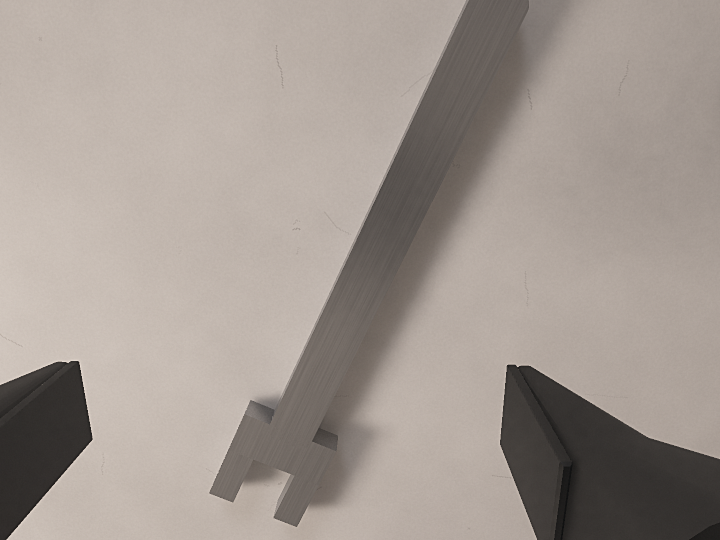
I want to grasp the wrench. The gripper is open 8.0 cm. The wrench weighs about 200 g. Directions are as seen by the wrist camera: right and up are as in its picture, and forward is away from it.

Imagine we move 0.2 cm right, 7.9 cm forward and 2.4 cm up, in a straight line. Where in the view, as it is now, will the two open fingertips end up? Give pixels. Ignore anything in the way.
(213, 273) and (444, 275)

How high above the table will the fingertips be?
-1.7 cm

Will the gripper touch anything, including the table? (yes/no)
yes
